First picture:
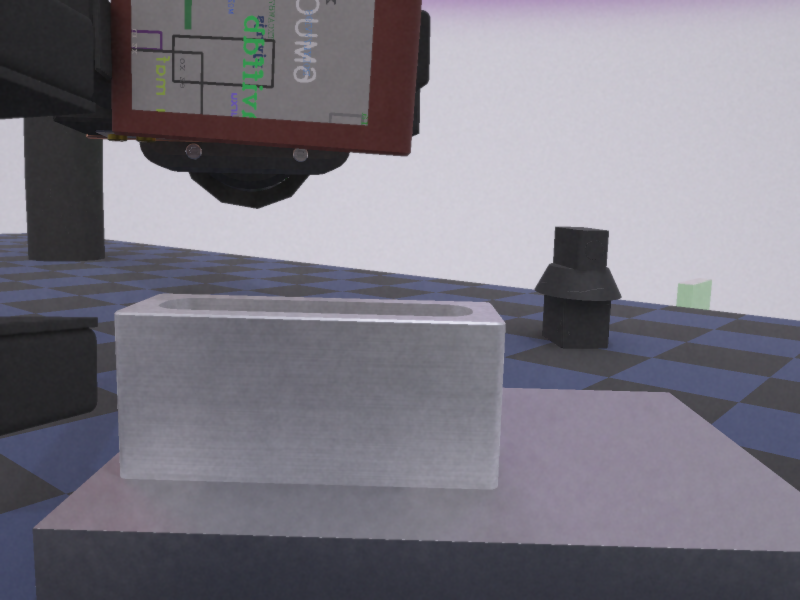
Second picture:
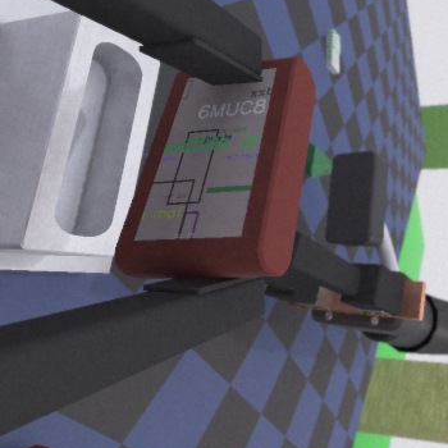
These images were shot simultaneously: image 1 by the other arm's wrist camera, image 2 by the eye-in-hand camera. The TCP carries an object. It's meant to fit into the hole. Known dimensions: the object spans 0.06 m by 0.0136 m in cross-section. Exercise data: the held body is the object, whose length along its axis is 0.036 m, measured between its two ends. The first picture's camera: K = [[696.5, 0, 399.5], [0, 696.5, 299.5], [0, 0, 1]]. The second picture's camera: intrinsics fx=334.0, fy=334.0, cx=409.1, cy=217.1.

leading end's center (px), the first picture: (259, 145)
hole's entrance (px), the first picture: (317, 306)
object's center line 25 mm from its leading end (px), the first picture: (263, 10)
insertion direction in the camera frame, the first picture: [-0.02, 0.99, 0.15]
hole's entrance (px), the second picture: (103, 137)
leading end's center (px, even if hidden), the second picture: (168, 166)
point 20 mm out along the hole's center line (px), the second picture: (156, 133)
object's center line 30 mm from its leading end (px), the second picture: (272, 158)
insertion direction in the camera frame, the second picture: [-0.98, 0.01, 0.21]
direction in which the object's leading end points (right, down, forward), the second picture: [-0.99, 0.04, 0.15]
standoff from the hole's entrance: 31.1 mm
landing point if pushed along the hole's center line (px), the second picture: (79, 171)
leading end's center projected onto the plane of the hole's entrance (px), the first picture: (260, 302)

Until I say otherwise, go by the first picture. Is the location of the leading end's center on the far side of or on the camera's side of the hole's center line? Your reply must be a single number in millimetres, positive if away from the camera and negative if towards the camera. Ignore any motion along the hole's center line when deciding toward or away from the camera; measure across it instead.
6.0

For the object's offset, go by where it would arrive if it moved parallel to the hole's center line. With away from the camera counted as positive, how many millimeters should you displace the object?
-6.0 mm

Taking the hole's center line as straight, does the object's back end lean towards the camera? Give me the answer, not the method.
yes

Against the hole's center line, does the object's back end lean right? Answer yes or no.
yes

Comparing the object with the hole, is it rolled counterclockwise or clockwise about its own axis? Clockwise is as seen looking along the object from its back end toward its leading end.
clockwise

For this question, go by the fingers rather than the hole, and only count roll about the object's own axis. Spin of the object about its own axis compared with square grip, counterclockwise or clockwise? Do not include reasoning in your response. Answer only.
clockwise

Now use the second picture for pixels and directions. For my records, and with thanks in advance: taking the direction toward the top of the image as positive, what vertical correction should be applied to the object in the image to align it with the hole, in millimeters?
+9.2 mm

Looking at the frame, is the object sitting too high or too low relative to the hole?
Too low
